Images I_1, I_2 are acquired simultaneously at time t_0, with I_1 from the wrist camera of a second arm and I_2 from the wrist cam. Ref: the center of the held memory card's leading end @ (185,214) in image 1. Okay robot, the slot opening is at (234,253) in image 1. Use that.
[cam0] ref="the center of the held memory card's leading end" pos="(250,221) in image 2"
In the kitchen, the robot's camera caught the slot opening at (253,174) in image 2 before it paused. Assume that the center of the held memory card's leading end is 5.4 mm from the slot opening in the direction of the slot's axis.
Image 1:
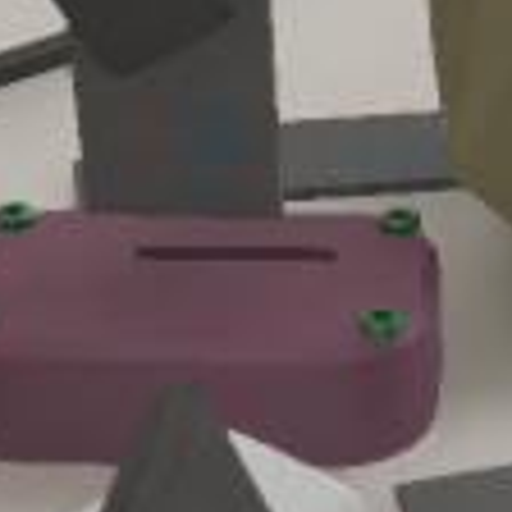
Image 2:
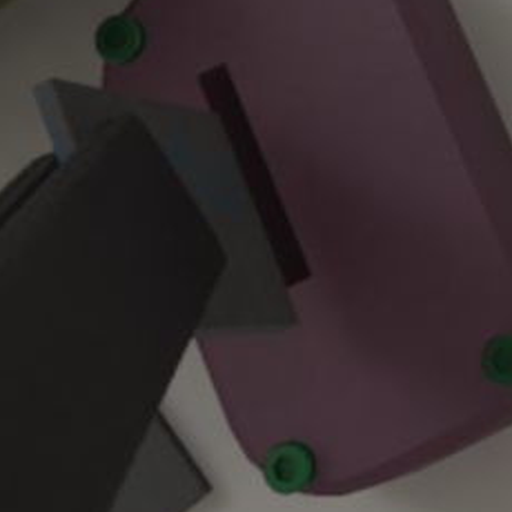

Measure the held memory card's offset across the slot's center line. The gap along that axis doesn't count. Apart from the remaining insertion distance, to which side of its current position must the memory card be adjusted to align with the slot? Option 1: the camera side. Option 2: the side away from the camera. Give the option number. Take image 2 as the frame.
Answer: 2
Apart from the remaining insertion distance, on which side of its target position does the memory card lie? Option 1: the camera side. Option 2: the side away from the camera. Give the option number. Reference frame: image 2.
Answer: 1
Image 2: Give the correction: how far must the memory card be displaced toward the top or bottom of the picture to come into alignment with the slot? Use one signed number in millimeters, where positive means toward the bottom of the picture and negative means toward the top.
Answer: -4.9 mm
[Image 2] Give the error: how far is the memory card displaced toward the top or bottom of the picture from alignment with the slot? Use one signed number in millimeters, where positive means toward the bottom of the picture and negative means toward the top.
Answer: +4.9 mm
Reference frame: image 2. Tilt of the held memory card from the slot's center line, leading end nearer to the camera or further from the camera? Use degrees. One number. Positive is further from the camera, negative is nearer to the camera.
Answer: -1
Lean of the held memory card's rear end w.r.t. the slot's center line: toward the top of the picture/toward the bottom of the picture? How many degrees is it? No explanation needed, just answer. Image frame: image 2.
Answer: Up, 1°
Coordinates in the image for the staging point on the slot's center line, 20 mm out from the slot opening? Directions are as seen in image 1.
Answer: (220,106)
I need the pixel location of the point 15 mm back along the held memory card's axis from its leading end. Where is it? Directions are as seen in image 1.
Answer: (176,102)
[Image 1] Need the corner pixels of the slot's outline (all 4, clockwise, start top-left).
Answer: (136,245), (337,248), (333,261), (130,259)
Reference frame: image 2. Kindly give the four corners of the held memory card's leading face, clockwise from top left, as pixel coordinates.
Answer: (200,122), (218,113), (301,323), (283,332)
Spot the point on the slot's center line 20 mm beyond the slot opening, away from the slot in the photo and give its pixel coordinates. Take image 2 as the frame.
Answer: (164,165)
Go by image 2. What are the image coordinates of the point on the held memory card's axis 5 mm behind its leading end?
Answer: (228,219)
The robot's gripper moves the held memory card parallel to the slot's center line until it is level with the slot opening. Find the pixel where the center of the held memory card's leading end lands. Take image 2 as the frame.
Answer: (272,222)
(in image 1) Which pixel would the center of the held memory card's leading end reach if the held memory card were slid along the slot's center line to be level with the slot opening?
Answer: (189,252)
